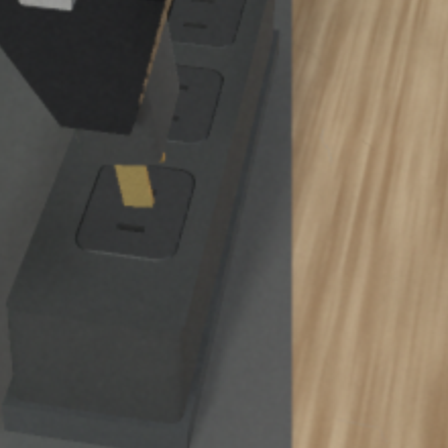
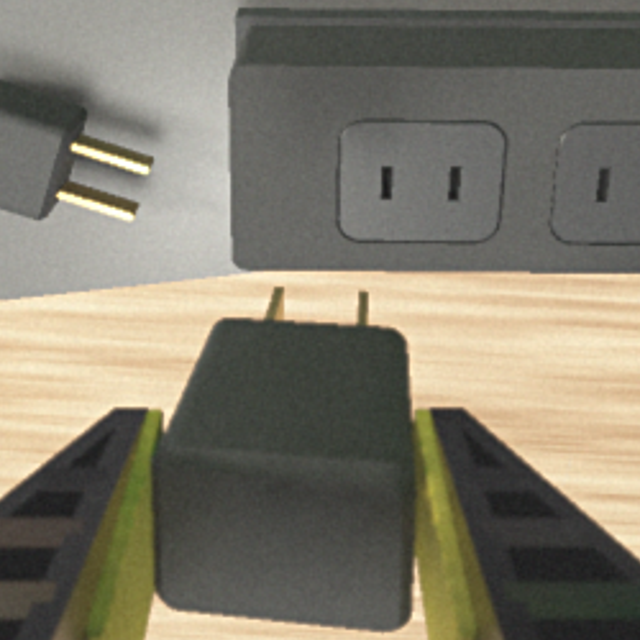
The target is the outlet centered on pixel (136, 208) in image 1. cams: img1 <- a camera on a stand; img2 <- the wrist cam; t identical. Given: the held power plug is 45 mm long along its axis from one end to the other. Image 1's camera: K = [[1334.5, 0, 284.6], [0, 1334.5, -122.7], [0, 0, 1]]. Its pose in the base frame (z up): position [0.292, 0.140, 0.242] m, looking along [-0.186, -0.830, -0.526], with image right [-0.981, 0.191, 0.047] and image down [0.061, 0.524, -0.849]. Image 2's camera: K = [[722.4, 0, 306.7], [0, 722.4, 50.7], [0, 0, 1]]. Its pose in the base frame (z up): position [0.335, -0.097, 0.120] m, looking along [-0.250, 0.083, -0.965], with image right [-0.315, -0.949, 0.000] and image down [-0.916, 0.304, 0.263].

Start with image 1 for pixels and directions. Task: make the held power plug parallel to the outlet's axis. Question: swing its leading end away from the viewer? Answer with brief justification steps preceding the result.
Leading end at [145, 182]
10 mm back along its center line: [138, 152]
If it were straight, that would be at [145, 149]
The difference has a component of 2.5 px toward the viewer
At about 3.18 px/mm, that's 2.5 / 3.18 = 0.8 mm
Its rear end leans asin(0.8 / 10) = 5° that way, so its leading end points away from the viewer
Answer: no
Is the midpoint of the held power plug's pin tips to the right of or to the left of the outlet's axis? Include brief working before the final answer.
Leading end at [145, 182], outlet at [136, 208]
Gap along the axis ≈ 28.8 mm
Pushed straight in, it lands at [146, 271]
Its miss has a component of 8.7 px to the right
Scale that way ≈ 4.16 px/mm
Offset = 8.7 / 4.16 = 2.1 mm
Answer: right
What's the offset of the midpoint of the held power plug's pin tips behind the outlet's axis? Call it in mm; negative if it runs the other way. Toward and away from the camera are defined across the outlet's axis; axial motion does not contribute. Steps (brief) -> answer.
Image 1: leading end at [145, 182], outlet at [136, 208]
Image 2: leading end at [321, 307], outlet at [420, 183]
Let g be the gap along the axis, d the offset away from image 1's camera, and s the offset to the right in image 1
s ≈ 2.1 mm
In image 1 it looks 5.7 mm out along the axis: 0.7 g + 0.72 d = 5.7
In image 2 it looks -20.2 mm across the axis (right is positive): 0.99 d - 0.11 s = -20.2
Solving: g = 28.9 mm, d = -20.2 mm
Answer: -20.2
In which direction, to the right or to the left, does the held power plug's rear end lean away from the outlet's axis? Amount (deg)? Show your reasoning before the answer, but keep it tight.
Leading end at [145, 182]
10 mm back along its center line: [138, 152]
If it were straight, that would be at [145, 149]
The difference has a component of 6.3 px to the left
At about 4.57 px/mm, that's 6.3 / 4.57 = 1.4 mm
Its rear end leans asin(1.4 / 10) = 8° that way, so its leading end points to the right
Answer: 8° left
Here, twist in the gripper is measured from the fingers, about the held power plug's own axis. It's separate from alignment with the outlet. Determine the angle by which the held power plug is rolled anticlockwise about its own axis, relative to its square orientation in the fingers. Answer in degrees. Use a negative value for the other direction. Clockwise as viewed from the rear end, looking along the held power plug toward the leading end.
0
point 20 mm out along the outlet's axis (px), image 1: [135, 149]
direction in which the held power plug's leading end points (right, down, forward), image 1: [0.08, 0.80, 0.60]
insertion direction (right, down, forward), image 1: [-0.05, 0.85, 0.53]
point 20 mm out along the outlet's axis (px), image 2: [439, 238]
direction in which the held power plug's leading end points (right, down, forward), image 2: [0.11, -0.15, 0.98]
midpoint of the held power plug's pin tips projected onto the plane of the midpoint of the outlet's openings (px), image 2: [318, 215]
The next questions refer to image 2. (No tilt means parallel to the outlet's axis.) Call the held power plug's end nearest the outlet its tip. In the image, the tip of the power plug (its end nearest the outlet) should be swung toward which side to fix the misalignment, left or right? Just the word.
left
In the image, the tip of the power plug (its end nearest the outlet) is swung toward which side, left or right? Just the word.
right
